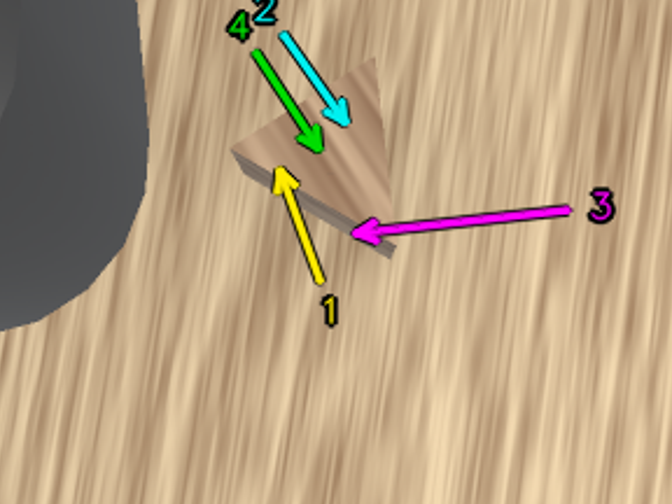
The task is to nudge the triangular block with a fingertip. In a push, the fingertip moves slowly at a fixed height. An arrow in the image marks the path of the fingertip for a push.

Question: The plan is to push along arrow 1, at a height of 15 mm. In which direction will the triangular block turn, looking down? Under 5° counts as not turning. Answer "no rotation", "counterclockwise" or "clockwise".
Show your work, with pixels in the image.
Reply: The push goes from (320, 280) to (279, 170).
In the image, it goes mostly up.
The center of mass is at (334, 163).
The push's line passes left of the center of mass.
Pushing up, left of the center of mass, turns it clockwise.
Answer: clockwise
